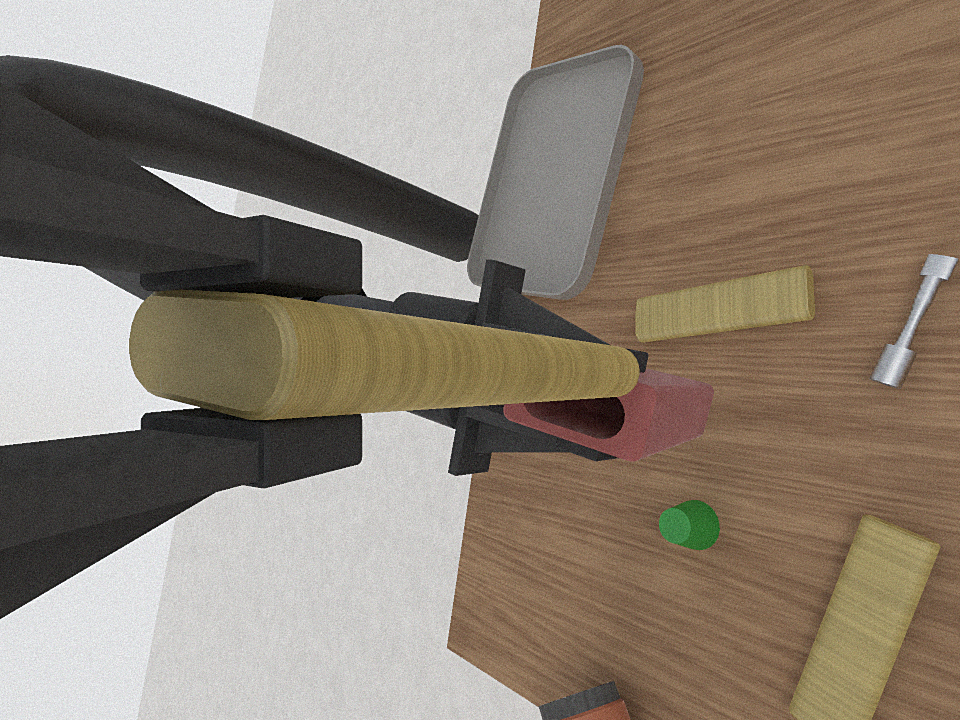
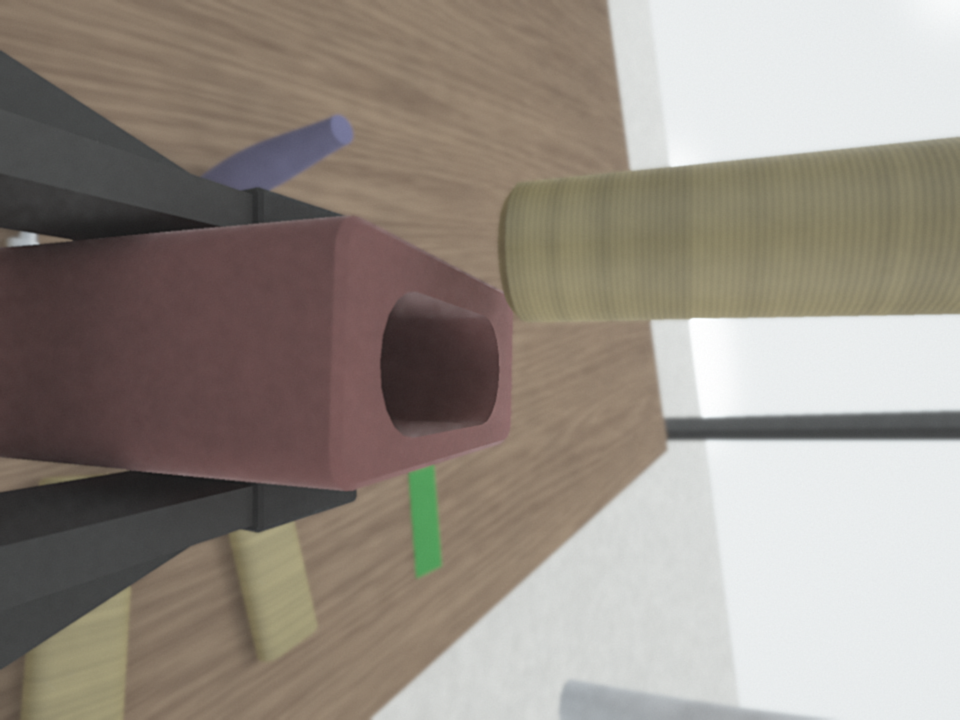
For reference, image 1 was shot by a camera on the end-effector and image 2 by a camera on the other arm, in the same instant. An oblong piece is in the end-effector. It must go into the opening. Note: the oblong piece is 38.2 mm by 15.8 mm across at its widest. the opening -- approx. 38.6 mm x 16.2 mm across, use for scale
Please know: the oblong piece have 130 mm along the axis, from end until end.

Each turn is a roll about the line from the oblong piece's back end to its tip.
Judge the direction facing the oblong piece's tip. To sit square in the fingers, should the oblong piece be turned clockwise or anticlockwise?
clockwise
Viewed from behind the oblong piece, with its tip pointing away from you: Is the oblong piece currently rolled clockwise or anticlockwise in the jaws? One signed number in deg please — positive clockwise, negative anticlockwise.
5
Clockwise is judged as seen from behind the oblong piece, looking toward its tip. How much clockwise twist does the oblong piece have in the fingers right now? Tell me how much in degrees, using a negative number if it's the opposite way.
5
